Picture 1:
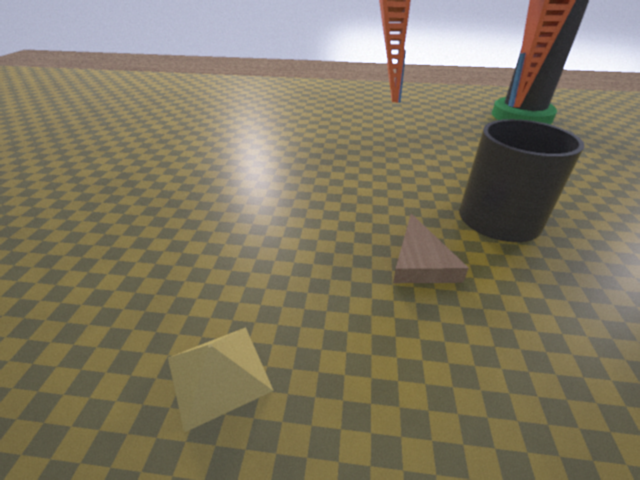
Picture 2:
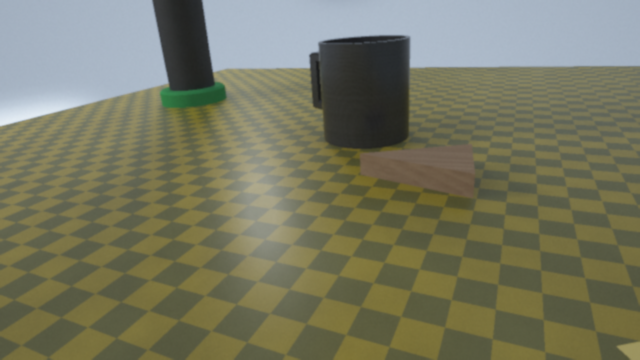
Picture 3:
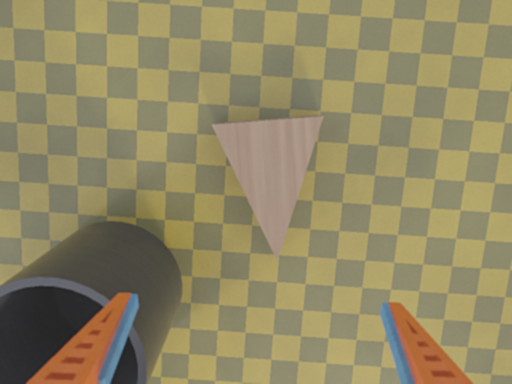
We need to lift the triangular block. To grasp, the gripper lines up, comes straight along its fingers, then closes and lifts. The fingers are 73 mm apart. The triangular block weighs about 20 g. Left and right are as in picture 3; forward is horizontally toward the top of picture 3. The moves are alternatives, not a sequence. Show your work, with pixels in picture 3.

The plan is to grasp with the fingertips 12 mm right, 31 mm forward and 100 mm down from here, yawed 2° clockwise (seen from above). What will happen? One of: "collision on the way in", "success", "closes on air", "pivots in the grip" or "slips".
Open fingertips: (212, 153) and (360, 162)
Their height above the table: 23 mm
Way in: clear.
Between the pads: nothing. They close 7 mm short of it.
Answer: closes on air

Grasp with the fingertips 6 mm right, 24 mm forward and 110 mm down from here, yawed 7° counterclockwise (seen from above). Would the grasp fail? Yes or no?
Open fingertips: (203, 176) and (344, 164)
Their height above the table: 12 mm
Way in: clear.
The fingers overlap it by 4 mm from their tips.
Width at the pads: 37 mm
Once gripped, the pads press on it about 20° from head-on.
Weight: about 20 g
Center of mass: (270, 166)
The pads can hold that.
Answer: No

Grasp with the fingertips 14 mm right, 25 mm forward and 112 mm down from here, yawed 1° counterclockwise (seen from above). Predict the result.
Open fingertips: (218, 166) and (359, 168)
Their height above the table: 11 mm
Way in: clear.
The fingers overlap it by 6 mm from their tips.
Width at the pads: 38 mm
Once gripped, the pads press on it about 20° from head-on.
Weight: about 20 g
Center of mass: (270, 166)
The pads can hold that.
Answer: It's held firmly, and lifts cleanly.

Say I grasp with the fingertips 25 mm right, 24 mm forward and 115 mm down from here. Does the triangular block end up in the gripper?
Open fingertips: (239, 166) and (378, 170)
Their height above the table: 8 mm
Way in: a finger hits the triangular block at (236, 176).
Answer: No.

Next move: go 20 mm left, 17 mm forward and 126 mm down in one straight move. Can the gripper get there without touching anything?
Path of the gripper's tip: (259, 303) to (225, 178)
Height above the table: 122 mm to -4 mm
After 91 mm, a finger hits the mug at (79, 285).
Answer: No.
